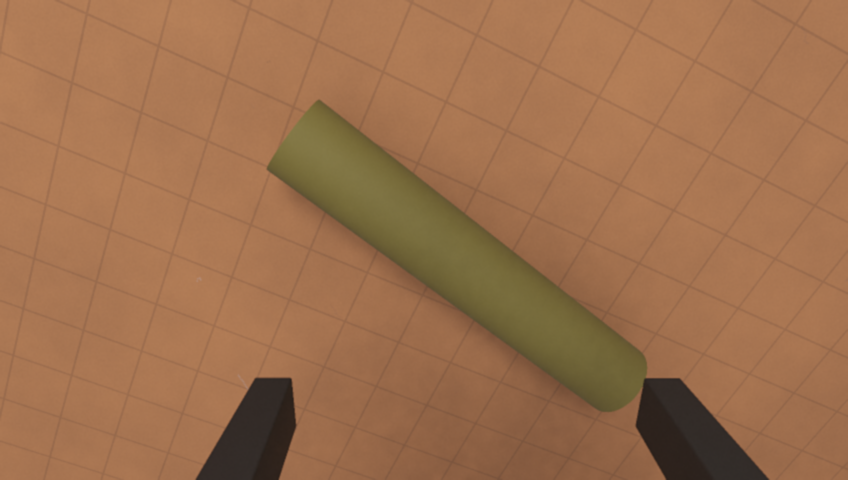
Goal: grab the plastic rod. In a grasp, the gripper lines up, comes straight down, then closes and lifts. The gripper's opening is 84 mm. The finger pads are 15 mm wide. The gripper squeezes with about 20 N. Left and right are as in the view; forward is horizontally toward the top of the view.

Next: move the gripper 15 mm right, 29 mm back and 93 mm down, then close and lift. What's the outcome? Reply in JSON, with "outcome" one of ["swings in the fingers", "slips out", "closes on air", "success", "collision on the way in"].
{"outcome": "collision on the way in"}

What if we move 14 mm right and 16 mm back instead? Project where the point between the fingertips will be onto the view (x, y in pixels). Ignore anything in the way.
(522, 455)

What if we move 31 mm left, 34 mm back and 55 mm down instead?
(368, 383)

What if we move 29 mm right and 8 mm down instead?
(578, 382)
